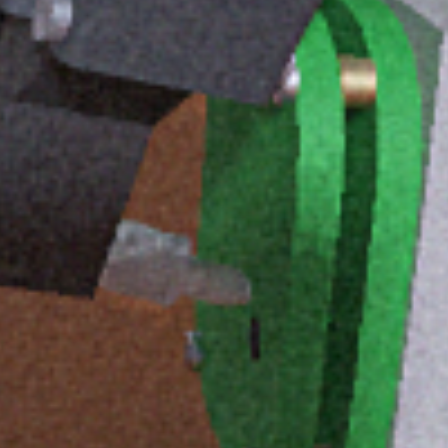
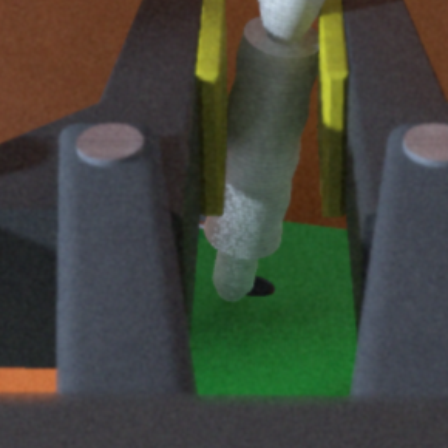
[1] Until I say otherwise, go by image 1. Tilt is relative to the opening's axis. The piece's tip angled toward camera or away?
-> away

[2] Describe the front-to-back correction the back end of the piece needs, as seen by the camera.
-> Leaning away from the camera

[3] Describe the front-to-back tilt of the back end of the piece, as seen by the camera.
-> Leaning toward the camera

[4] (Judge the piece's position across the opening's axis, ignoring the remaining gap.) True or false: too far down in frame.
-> False

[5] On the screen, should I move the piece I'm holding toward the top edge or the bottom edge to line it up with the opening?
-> bottom

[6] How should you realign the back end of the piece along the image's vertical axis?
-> Tilt it down

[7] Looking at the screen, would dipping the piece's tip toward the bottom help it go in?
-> No

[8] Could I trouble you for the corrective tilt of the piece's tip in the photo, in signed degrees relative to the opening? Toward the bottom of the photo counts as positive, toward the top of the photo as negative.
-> -15.8°

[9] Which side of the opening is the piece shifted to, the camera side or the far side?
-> The camera side, 4.8 mm.
